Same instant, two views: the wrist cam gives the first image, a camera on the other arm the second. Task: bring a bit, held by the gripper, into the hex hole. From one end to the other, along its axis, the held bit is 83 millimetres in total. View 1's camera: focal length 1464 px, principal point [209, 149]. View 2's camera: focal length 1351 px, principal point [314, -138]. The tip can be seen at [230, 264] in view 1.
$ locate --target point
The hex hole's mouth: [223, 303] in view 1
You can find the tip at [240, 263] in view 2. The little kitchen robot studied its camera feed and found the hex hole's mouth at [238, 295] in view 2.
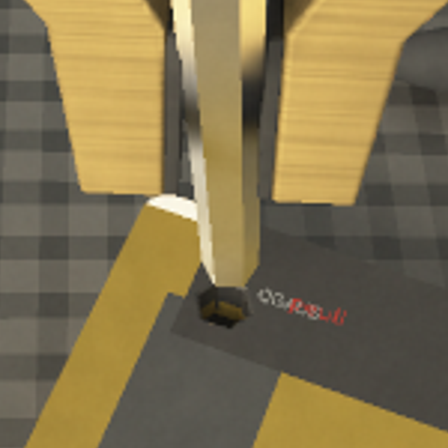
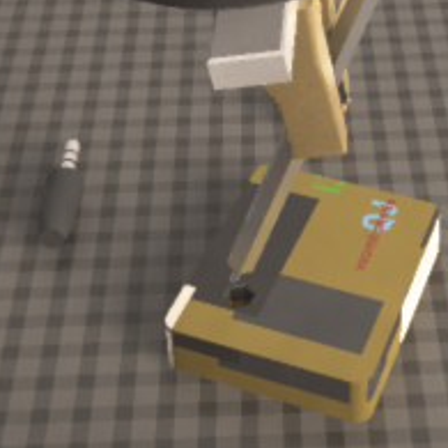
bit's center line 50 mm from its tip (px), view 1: [223, 105]
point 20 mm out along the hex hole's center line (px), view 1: [240, 203]
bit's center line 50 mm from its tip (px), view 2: [314, 100]
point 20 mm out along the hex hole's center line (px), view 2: [235, 225]
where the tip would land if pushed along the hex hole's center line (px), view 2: [241, 296]
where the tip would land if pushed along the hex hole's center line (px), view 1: [223, 308]

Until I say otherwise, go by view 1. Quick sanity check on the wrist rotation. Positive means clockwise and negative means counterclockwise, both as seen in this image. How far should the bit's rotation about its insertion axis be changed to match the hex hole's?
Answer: 18°

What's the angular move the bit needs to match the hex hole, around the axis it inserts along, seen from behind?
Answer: 18 degrees clockwise

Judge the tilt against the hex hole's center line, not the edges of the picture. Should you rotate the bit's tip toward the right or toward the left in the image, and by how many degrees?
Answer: Toward the left, 3°

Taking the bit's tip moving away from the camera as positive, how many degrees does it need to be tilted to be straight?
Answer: -19°

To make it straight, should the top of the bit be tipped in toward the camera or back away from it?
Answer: It should be tipped 19 degrees back away from the camera.

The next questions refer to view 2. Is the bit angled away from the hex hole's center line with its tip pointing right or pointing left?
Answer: left
